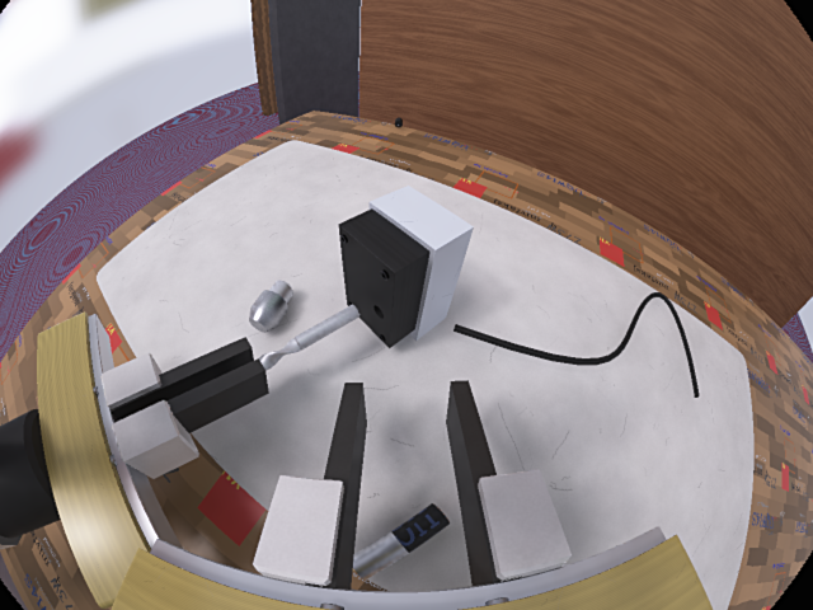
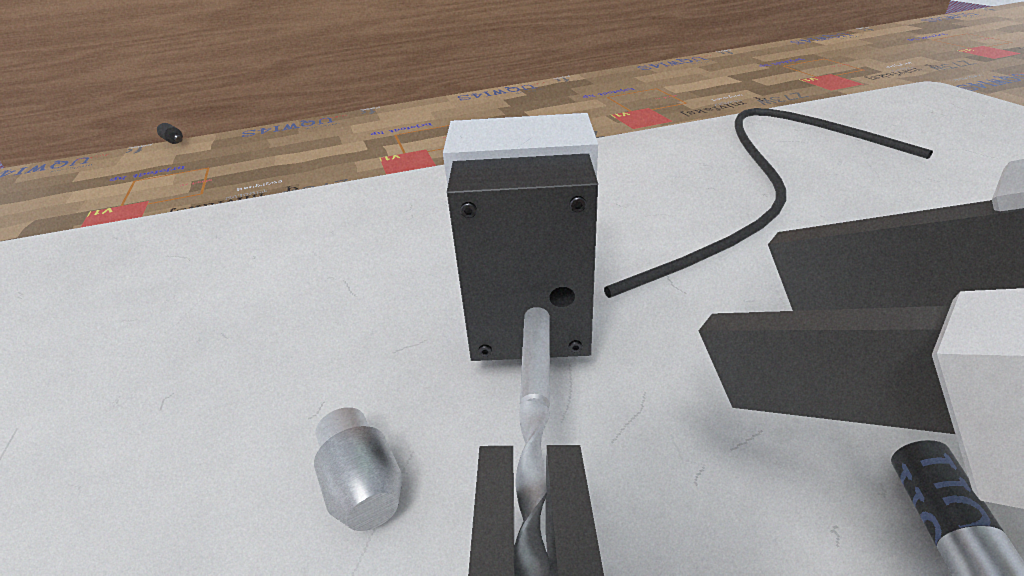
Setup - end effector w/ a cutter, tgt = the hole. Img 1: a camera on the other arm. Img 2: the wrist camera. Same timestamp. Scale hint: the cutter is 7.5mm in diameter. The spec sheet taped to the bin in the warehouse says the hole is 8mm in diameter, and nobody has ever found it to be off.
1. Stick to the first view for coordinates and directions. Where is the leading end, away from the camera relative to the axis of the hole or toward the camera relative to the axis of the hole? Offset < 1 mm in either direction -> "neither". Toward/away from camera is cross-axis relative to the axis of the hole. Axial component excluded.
away
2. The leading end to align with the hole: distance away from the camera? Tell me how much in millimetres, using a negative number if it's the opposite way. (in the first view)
-4.3
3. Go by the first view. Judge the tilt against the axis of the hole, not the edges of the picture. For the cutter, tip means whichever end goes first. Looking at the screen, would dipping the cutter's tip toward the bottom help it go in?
No
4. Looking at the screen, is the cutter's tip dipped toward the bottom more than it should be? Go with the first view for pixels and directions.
Yes
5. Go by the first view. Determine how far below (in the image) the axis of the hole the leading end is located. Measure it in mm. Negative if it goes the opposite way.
-7.0
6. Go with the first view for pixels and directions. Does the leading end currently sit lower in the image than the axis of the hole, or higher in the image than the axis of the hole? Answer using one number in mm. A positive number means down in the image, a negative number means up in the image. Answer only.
-7.0
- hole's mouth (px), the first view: (378, 311)
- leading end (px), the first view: (356, 310)
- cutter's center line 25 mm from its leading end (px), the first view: (315, 333)
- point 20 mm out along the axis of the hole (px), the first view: (347, 332)
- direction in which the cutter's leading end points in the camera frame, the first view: [0.78, -0.45, 0.43]
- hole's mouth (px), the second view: (562, 297)
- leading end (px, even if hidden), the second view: (536, 315)
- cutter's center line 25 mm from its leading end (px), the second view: (535, 375)
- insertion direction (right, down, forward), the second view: [-0.01, -0.60, 0.80]
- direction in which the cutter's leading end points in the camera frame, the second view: [0.05, -0.59, 0.80]
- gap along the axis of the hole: 8.1 mm
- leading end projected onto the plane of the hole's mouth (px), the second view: (535, 299)
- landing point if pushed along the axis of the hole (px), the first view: (368, 302)
